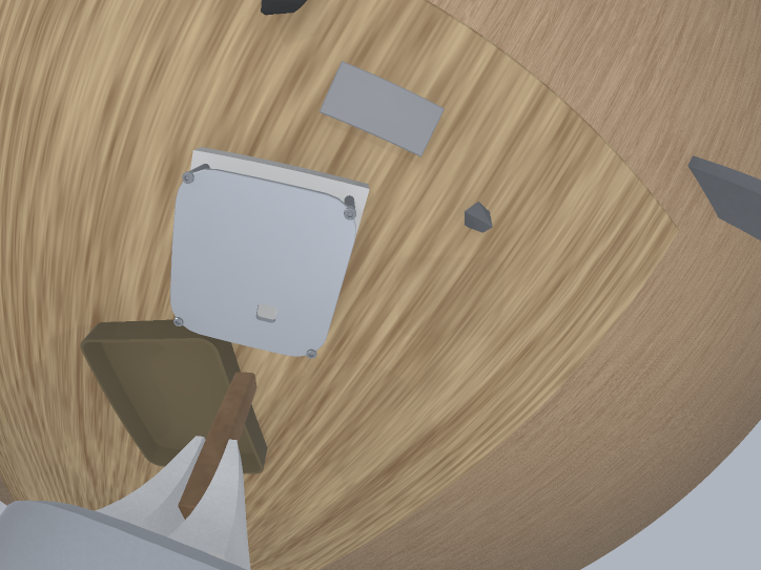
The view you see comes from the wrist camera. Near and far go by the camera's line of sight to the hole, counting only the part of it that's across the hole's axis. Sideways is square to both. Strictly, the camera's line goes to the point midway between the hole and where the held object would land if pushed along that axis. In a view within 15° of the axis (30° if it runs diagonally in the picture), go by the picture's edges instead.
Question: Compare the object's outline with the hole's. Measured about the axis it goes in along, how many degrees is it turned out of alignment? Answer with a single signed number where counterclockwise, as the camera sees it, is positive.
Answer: +14 degrees

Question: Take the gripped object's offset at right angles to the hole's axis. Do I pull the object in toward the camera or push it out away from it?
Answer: Pull it in toward the camera, 8 mm.

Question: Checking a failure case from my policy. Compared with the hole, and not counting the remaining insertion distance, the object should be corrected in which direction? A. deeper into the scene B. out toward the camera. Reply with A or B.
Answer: B

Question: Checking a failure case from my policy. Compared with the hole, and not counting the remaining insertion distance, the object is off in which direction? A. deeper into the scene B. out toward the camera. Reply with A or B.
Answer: A

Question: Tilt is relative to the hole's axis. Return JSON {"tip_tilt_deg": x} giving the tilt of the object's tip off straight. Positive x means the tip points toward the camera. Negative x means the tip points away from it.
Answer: {"tip_tilt_deg": -8}

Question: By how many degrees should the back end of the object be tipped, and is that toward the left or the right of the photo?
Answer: 3°, toward the right.
